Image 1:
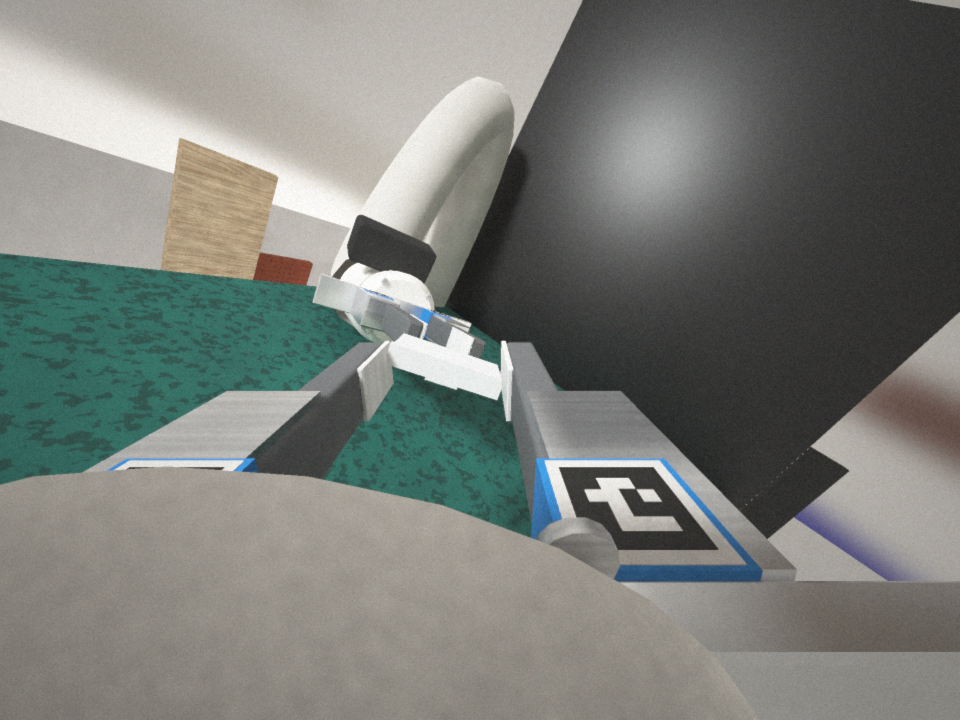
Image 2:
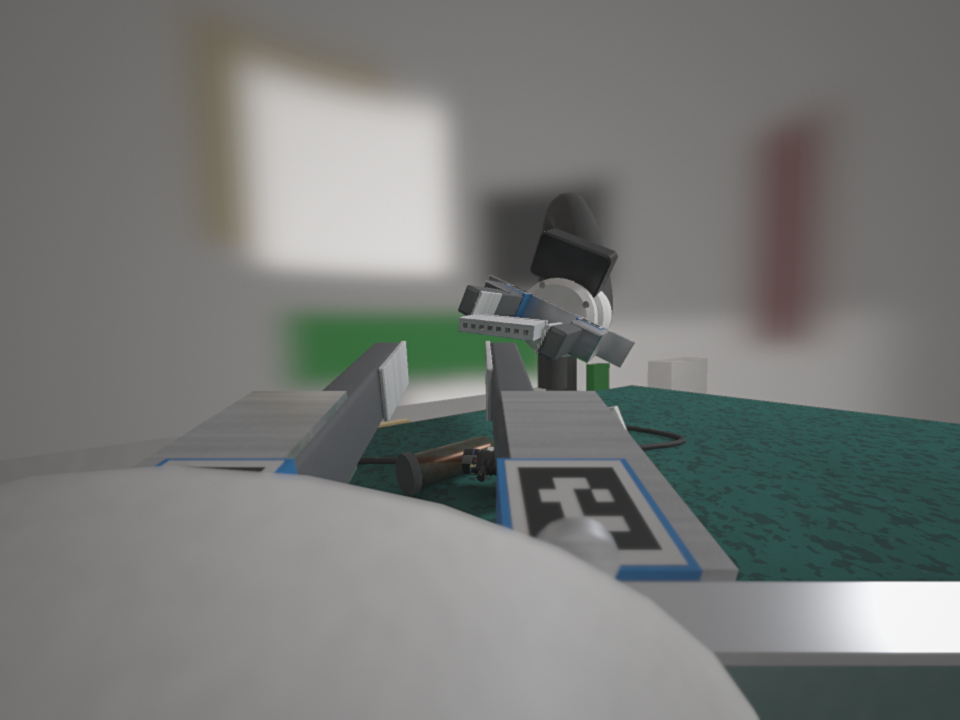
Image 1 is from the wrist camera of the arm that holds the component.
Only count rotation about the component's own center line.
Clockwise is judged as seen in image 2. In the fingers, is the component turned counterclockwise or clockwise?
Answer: counterclockwise
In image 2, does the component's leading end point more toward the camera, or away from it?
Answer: toward
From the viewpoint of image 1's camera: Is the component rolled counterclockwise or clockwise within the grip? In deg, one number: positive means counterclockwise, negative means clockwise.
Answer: -20
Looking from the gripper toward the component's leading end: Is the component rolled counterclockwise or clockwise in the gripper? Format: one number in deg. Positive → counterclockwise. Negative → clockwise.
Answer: -20
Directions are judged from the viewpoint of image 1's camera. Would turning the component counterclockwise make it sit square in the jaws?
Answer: yes
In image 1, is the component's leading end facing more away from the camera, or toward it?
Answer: away
